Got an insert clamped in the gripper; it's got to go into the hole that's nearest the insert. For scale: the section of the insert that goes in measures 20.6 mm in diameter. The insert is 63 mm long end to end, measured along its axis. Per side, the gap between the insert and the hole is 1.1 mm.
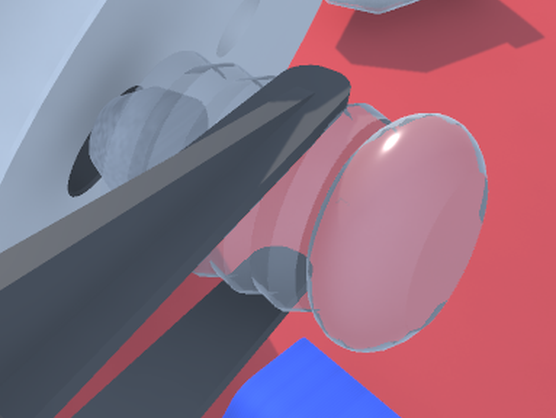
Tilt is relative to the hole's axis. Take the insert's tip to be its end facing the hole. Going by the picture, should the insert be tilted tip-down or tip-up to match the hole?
tip-up
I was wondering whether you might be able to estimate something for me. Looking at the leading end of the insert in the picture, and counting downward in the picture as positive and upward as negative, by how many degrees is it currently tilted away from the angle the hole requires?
+10°
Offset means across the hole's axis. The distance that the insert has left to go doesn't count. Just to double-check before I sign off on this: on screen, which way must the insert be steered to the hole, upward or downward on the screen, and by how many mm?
Downward, 2 mm
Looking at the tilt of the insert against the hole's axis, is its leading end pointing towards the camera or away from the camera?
Away
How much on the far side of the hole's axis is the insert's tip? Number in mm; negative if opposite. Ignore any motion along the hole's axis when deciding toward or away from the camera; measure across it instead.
-10
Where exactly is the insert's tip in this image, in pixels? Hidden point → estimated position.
(111, 132)
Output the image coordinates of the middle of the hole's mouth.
(106, 142)
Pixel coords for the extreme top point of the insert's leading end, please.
(126, 98)
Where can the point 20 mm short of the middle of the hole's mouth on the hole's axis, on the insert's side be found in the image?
(195, 197)
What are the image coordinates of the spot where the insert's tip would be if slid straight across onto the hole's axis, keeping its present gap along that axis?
(117, 149)
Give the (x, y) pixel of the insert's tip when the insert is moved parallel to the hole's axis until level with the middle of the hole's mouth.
(99, 124)
